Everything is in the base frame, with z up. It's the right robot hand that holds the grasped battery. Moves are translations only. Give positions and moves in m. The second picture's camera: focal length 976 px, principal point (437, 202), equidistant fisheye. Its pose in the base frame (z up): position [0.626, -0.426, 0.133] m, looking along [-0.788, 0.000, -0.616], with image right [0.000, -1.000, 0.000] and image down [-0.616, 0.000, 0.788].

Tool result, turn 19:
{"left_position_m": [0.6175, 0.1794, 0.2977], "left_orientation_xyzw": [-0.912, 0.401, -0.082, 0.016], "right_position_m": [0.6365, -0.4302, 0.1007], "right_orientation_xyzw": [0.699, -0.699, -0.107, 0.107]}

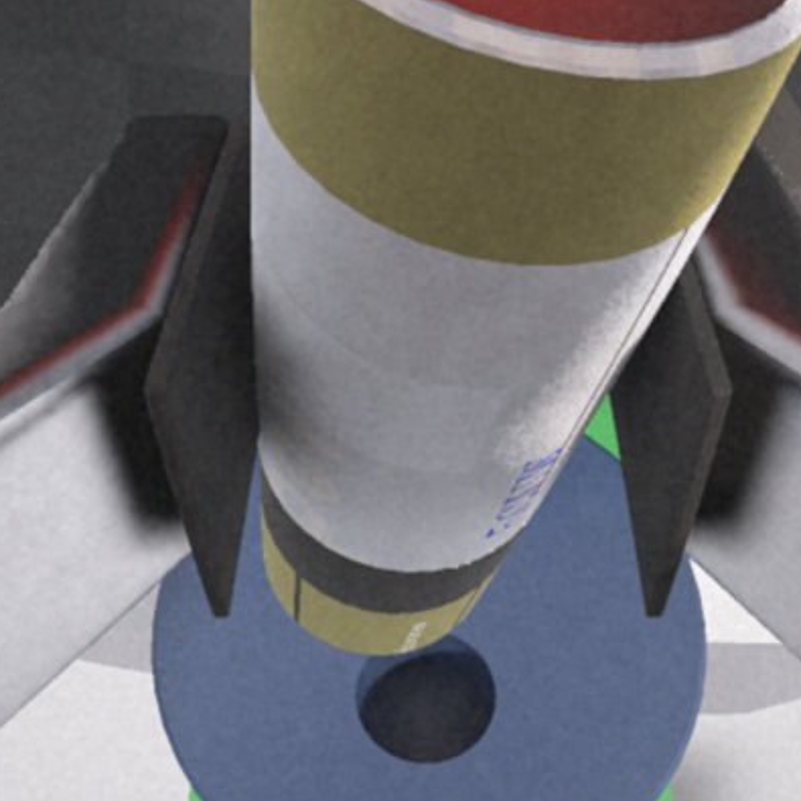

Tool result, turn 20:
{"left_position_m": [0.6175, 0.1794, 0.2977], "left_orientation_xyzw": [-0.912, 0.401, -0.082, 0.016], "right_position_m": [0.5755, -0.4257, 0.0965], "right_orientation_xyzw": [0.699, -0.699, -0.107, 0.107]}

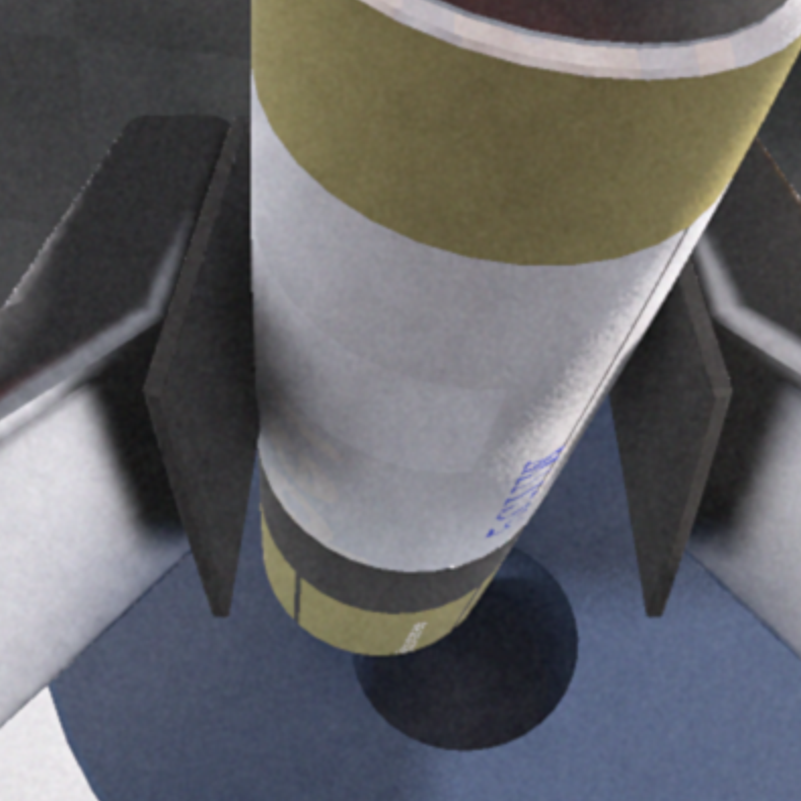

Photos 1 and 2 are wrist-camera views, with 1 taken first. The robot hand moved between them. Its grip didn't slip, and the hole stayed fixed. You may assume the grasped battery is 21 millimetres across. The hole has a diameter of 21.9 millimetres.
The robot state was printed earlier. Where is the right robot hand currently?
[0.5755, -0.4257, 0.0965]
